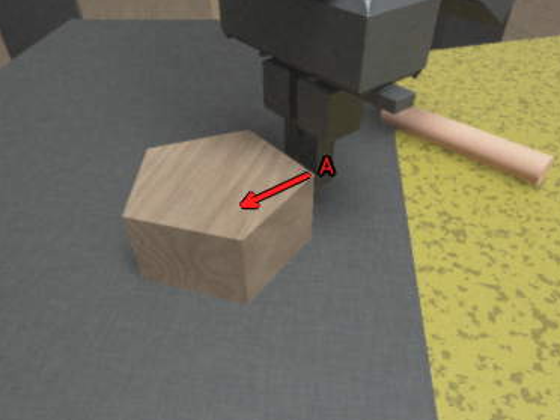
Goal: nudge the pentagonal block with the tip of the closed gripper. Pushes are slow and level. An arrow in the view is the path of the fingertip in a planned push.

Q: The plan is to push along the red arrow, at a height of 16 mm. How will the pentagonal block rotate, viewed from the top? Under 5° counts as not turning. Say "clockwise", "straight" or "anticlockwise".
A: straight
